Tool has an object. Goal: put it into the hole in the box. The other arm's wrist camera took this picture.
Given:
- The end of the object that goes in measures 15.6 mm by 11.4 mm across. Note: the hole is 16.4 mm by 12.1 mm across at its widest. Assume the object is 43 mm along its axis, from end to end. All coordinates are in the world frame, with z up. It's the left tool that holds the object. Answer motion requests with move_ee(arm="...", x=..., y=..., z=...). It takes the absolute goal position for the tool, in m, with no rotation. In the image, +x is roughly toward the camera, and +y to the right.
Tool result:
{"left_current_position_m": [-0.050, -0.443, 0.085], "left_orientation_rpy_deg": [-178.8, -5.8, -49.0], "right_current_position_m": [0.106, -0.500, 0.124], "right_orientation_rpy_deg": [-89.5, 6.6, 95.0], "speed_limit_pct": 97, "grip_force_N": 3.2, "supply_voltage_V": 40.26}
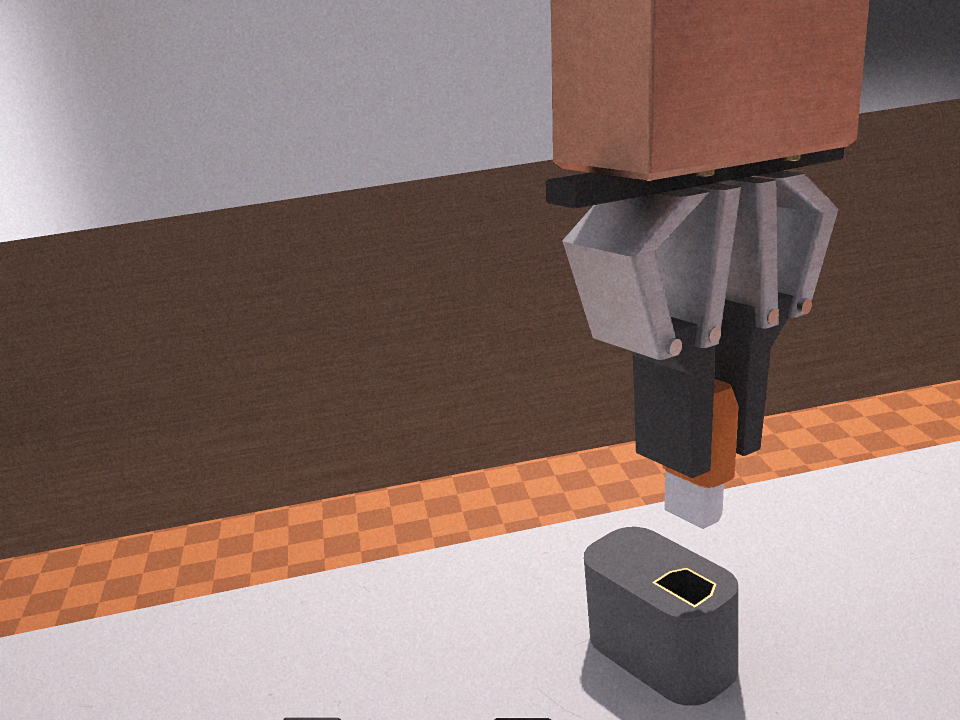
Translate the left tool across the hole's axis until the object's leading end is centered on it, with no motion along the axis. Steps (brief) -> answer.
Now at [-0.050, -0.443, 0.085]
Move by [-0.002, -0.003, 0.000]
x: -0.050 - 0.002 = -0.052
y: -0.443 - 0.003 = -0.446
z: 0.085 + 0.000 = 0.085
Answer: move_ee(arm="left", x=-0.052, y=-0.446, z=0.085)
